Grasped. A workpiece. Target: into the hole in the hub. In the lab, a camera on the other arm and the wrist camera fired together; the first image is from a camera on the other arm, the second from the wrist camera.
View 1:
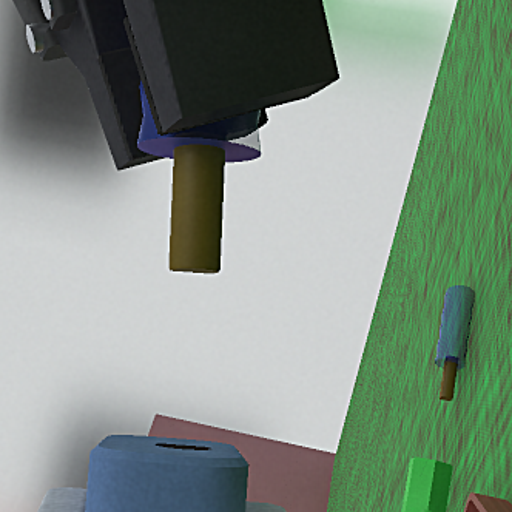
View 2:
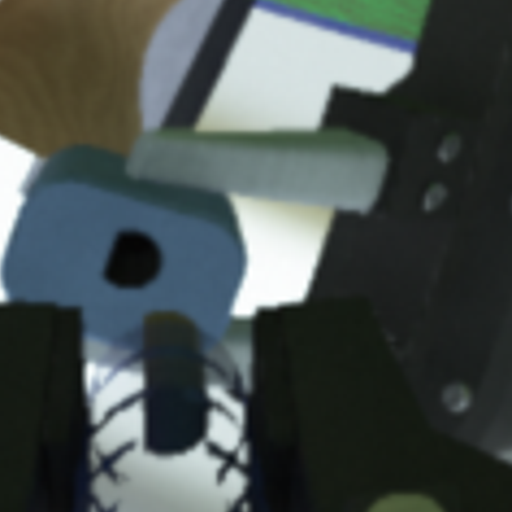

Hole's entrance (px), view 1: x=183, y=446
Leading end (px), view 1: x=194, y=271
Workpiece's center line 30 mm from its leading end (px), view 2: x=168, y=476
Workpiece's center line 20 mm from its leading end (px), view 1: x=200, y=129

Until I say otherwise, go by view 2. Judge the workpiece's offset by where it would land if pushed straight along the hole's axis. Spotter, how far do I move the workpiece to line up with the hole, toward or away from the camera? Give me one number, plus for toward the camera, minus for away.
+1.6 mm

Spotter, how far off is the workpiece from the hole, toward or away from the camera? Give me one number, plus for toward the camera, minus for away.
-1.6 mm
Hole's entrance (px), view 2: x=129, y=259
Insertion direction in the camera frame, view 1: [-0.08, 1.00, -0.06]
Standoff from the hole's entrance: 24.8 mm
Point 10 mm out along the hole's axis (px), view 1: x=188, y=376

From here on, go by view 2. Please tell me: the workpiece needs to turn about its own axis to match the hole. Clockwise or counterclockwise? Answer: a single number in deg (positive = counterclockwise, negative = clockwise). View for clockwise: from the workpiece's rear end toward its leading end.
-18.1

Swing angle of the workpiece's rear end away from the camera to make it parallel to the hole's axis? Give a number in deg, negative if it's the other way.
-2.0

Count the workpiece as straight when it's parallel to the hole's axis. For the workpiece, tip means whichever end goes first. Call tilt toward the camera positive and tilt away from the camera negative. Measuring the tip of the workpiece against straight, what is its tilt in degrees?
+2.0°
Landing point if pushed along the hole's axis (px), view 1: x=180, y=449
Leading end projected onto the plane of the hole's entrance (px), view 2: x=163, y=272
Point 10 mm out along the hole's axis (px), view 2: x=126, y=282
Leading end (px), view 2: x=164, y=339
